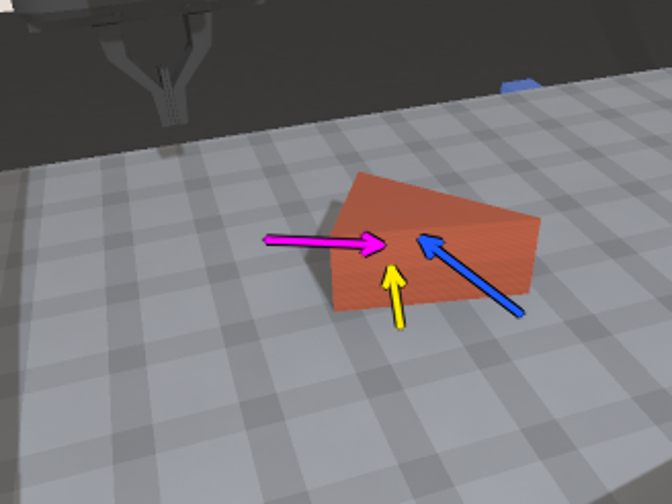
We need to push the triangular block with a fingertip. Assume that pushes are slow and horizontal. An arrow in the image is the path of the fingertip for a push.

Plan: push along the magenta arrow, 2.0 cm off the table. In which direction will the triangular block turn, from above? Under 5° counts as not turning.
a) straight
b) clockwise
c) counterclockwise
a
